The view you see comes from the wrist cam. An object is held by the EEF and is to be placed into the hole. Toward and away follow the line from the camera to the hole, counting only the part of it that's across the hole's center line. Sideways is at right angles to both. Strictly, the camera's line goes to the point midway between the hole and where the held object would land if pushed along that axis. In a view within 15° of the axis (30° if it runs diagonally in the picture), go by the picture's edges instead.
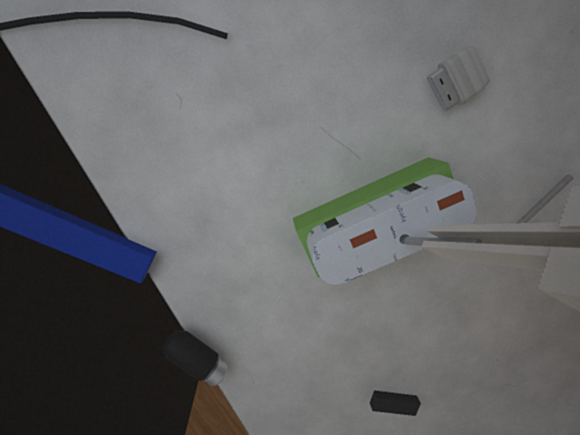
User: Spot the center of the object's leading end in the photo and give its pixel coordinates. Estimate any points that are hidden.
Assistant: (407, 240)
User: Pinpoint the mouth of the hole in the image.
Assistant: (404, 239)
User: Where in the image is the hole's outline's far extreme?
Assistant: (408, 242)
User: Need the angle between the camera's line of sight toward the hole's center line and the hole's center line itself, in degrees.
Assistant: 32
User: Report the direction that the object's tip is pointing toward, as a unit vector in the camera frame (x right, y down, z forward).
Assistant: [-0.23, 0.04, 0.97]
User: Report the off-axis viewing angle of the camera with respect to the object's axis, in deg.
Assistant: 33
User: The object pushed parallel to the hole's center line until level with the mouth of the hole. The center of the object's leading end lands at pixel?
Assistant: (405, 238)
